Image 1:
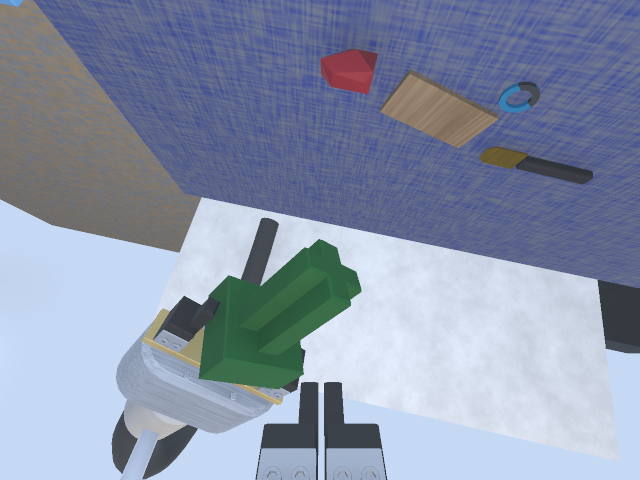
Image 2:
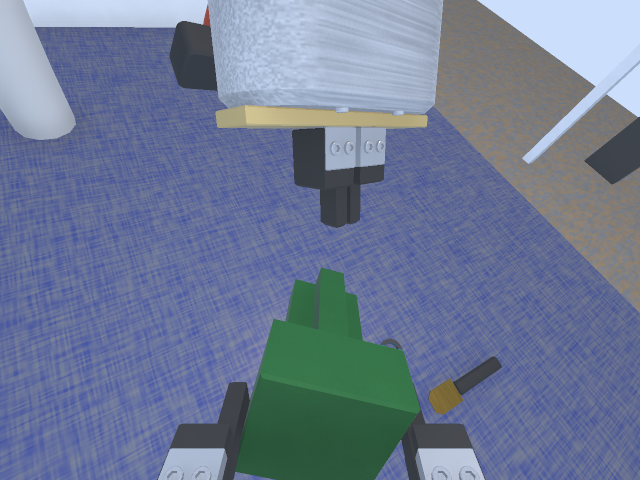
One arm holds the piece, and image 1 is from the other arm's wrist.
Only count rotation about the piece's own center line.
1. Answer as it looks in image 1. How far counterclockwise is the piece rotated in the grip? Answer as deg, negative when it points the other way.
17
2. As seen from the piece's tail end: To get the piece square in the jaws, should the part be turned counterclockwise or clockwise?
Counterclockwise
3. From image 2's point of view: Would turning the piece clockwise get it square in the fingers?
No
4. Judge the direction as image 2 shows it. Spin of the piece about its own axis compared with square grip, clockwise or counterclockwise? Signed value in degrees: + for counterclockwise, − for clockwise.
-17
